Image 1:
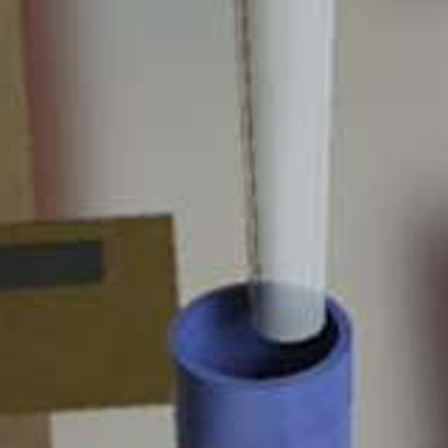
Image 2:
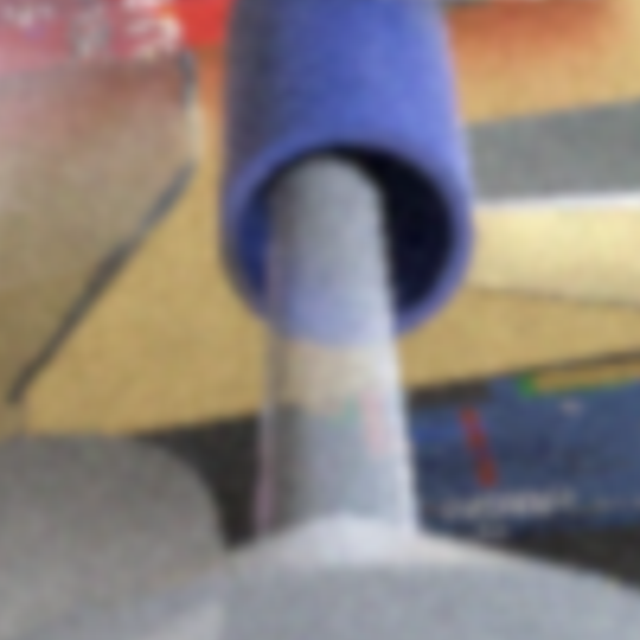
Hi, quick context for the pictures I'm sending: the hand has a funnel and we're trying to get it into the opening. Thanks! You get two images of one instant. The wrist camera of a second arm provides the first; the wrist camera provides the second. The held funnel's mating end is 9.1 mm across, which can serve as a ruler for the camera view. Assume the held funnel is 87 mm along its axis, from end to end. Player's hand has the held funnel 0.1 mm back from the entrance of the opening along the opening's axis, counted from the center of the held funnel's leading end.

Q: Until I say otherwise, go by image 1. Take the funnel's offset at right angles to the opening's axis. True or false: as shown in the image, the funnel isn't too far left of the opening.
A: True
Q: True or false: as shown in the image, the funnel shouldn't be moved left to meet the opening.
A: False
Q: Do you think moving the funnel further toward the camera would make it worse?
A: No
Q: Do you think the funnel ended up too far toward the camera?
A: No
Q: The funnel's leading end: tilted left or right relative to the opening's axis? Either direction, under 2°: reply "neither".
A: neither
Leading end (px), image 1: (287, 319)
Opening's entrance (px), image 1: (261, 330)
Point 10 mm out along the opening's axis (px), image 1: (259, 243)
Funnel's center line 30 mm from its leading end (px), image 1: (283, 41)
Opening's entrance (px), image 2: (346, 238)
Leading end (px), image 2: (323, 207)
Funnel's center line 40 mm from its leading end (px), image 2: (339, 575)
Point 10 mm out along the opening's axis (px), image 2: (351, 315)
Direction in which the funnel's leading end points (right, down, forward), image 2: [-0.07, -0.39, 0.92]
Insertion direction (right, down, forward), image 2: [-0.07, -0.39, 0.92]
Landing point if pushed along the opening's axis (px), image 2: (323, 206)
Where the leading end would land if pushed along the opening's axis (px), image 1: (287, 321)
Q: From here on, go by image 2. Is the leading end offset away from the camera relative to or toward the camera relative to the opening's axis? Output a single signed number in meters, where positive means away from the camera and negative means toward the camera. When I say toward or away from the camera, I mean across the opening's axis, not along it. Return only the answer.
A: -0.0027
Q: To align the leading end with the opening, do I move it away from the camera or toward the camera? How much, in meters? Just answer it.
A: Away, 0.0027 m
